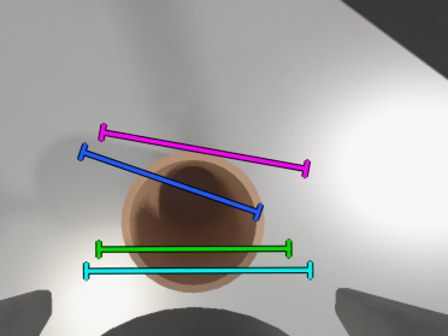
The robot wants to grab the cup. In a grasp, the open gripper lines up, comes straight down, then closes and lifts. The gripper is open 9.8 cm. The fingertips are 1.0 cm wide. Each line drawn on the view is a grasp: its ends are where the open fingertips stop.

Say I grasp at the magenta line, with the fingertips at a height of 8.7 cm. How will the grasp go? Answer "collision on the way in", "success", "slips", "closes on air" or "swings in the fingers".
slips
